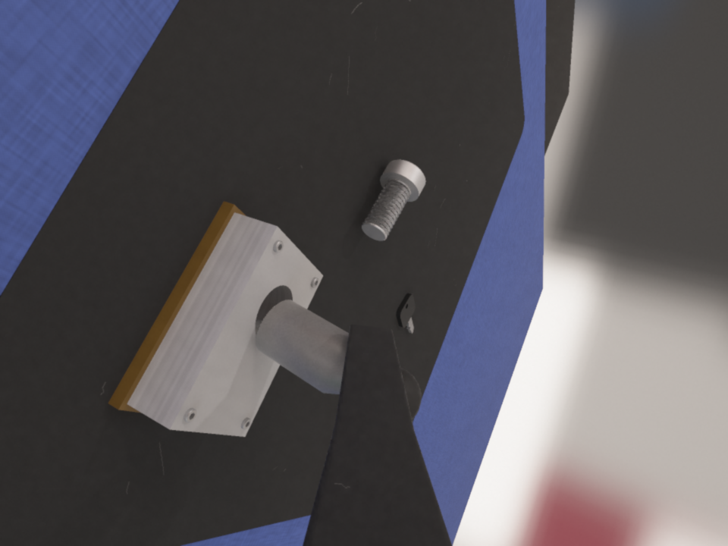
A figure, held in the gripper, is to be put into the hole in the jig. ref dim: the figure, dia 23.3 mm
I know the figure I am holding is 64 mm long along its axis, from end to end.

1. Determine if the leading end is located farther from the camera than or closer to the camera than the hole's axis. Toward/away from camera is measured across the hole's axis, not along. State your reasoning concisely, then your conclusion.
Leading end at x=276, y=325, hole at x=274, y=313
Gap along the axis ≈ 1.6 mm
Pushed straight in, it lands at x=273, y=324
Its miss has a component of 2.7 px farther from the camera
Scale that way ≈ 1.29 px/mm
Offset = 2.7 / 1.29 = 2.1 mm
=> farther

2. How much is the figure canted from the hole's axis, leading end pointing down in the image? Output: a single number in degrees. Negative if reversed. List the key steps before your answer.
Leading end at x=276, y=325
50 mm back along its center line: x=382, y=391
If it were straight, that would be at x=390, y=374
The difference has a component of 18.5 px down in the image
At about 2.9 px/mm, that's 18.5 / 2.9 = 6.4 mm
Its back end leans asin(6.4 / 50) = 7° that way, so its leading end points up in the image
=> -7

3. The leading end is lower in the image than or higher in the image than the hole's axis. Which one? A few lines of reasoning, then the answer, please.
Leading end at x=276, y=325, hole at x=274, y=313
Gap along the axis ≈ 1.6 mm
Pushed straight in, it lands at x=273, y=324
Its miss has a component of 10.5 px down in the image
Scale that way ≈ 2.58 px/mm
Offset = 10.5 / 2.58 = 4.1 mm
=> lower

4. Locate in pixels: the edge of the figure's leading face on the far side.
x=288, y=330

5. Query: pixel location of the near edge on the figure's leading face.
x=262, y=320

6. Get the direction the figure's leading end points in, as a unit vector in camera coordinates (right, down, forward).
[-0.82, -0.41, 0.39]
